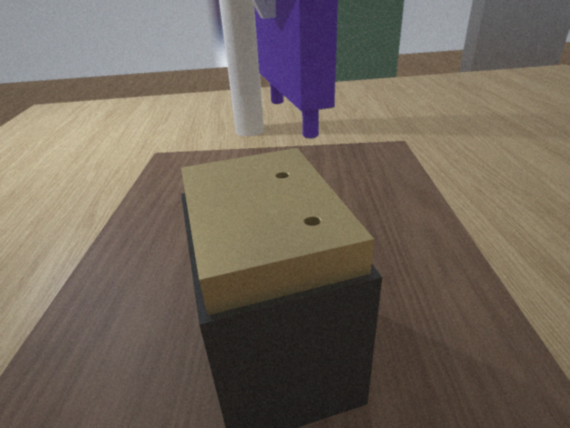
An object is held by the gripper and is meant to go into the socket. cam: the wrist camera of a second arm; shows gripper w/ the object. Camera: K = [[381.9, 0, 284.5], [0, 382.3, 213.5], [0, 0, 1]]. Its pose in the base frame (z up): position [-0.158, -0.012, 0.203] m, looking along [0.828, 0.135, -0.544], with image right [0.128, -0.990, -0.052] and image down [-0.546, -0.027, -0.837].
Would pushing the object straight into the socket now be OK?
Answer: Yes. It's lined up and straight, so guide it straight in.

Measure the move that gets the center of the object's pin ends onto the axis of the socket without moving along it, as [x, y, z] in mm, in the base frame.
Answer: [-0.4, -0.2, 0.0]

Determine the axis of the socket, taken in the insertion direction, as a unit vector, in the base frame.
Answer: [0.00, 0.00, -1.00]

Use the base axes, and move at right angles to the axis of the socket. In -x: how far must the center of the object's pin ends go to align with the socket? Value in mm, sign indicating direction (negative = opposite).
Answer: 0.4

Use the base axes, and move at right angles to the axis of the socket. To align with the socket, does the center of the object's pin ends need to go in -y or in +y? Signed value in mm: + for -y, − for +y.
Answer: 0.2
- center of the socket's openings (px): (295, 195)
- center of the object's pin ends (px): (292, 117)
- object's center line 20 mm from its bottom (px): (290, 68)
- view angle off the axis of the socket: 60°
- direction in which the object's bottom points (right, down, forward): [0.04, 0.84, 0.54]
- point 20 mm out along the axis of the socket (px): (294, 157)

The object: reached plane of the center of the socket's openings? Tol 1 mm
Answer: no
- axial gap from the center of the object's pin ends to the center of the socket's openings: 37.9 mm
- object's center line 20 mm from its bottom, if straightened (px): (290, 68)
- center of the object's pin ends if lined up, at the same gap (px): (292, 118)
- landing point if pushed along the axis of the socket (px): (295, 195)
